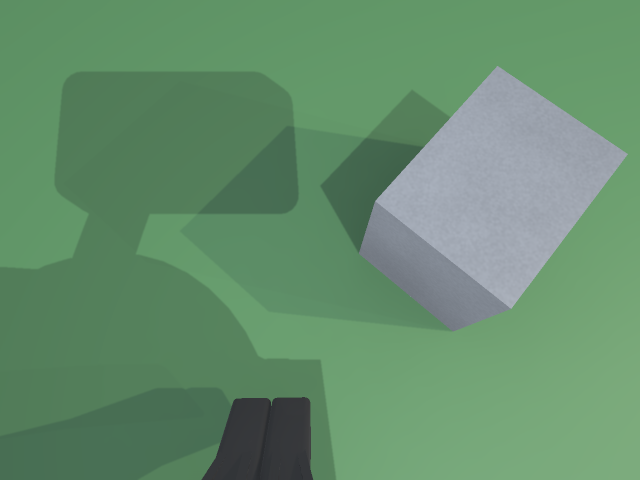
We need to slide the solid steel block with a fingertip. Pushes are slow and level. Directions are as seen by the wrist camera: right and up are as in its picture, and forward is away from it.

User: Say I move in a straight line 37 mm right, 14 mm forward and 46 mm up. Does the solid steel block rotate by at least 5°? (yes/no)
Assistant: yes

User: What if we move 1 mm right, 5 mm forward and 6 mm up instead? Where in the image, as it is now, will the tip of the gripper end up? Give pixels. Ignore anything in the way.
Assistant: (278, 383)

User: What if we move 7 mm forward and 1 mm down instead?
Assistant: (275, 413)

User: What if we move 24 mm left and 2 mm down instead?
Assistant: (161, 428)
